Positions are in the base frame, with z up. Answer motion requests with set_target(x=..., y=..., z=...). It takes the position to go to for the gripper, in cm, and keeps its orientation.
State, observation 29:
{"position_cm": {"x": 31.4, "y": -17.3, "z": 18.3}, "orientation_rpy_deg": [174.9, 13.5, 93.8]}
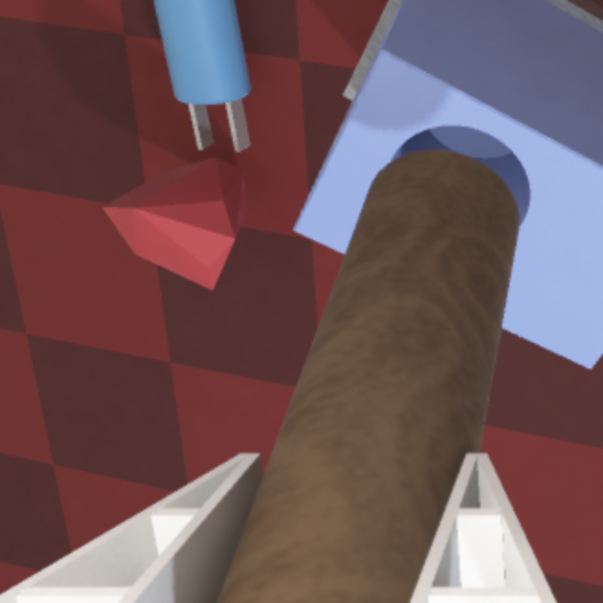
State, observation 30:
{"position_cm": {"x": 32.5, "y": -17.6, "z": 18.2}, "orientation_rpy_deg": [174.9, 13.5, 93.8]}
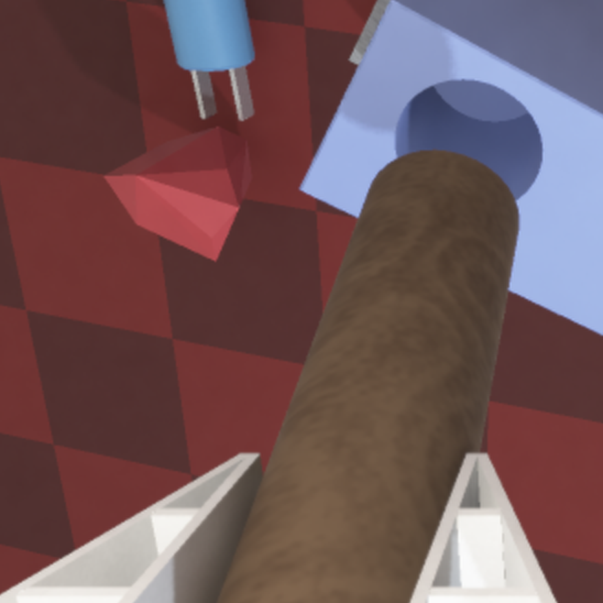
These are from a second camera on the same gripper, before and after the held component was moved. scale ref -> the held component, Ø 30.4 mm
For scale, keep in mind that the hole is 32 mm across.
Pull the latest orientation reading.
[174.9, 13.5, 93.8]

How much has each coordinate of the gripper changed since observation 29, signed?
{"x": 1.1, "y": -0.3, "z": -0.1}

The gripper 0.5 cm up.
set_target(x=32.5, y=-17.6, z=18.7)
